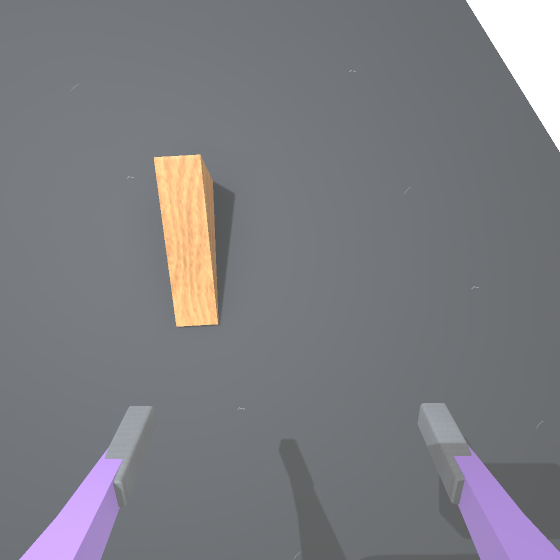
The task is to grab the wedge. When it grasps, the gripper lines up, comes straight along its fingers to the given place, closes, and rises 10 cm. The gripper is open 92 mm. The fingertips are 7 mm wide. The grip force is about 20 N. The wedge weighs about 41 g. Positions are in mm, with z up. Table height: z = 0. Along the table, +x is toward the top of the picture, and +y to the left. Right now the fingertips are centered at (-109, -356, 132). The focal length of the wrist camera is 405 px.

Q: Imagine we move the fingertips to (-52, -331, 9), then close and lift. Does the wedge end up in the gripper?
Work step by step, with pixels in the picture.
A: Open fingertips: (178, 289) and (315, 287)
Their height above the table: 9 mm
Way in: a finger hits the wedge at (172, 298).
Answer: No.
